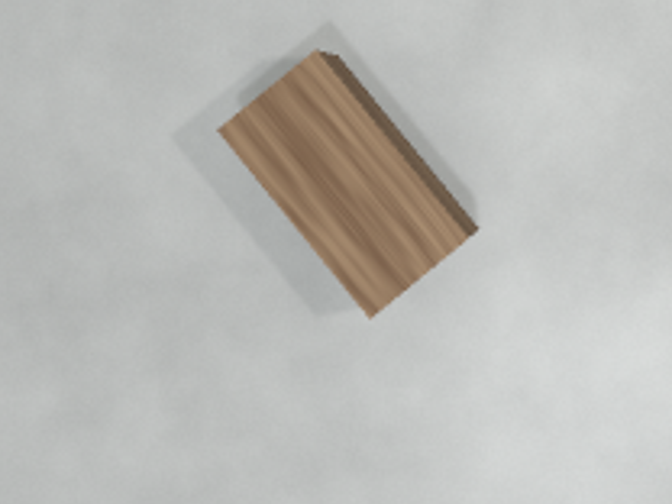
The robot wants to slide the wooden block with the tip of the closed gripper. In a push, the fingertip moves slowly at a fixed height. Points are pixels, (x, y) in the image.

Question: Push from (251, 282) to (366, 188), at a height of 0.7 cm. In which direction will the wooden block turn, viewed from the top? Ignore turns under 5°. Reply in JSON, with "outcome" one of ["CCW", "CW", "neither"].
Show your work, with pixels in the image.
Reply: In the image, it goes mostly right.
The center of mass is at (353, 181).
The push's line passes below the center of mass.
Pushing right, below the center of mass, turns it counterclockwise.
Answer: {"outcome": "CCW"}
